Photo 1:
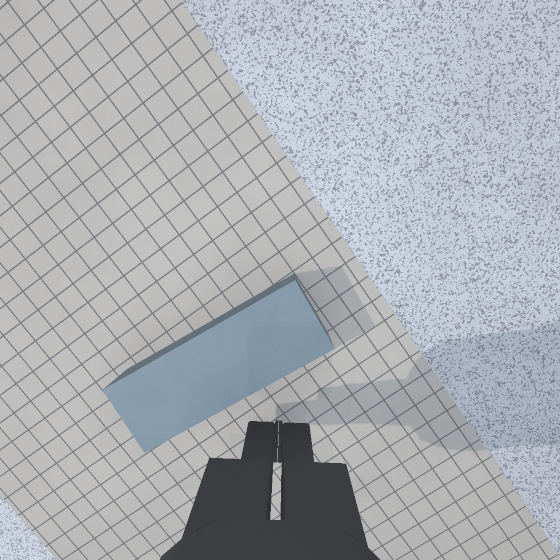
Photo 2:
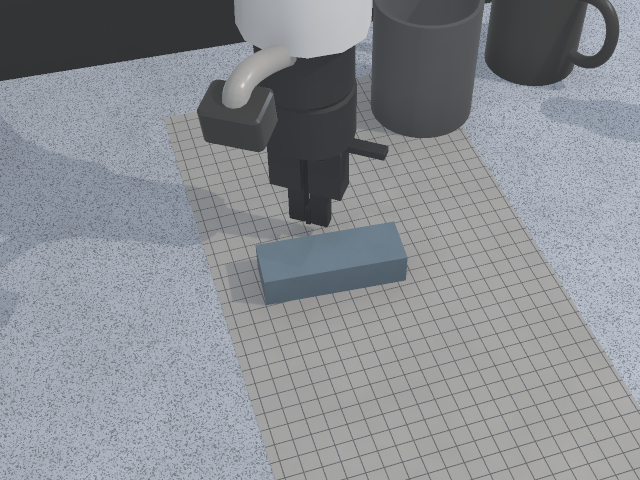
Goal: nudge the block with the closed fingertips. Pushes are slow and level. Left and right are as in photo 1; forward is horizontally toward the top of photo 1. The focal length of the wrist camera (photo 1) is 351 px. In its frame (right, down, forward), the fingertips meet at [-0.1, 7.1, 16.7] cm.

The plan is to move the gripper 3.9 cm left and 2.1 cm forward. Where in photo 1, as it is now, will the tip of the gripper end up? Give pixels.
[194, 388]

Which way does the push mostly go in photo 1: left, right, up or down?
left

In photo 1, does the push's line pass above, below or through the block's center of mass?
Below it

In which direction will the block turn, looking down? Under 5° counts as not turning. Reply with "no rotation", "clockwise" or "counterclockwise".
clockwise

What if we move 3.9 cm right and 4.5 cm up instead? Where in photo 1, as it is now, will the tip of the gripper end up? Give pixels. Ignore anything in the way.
[388, 502]

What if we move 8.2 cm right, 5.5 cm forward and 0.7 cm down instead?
[452, 314]

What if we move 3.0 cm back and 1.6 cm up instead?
[277, 513]

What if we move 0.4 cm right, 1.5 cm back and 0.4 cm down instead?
[287, 454]
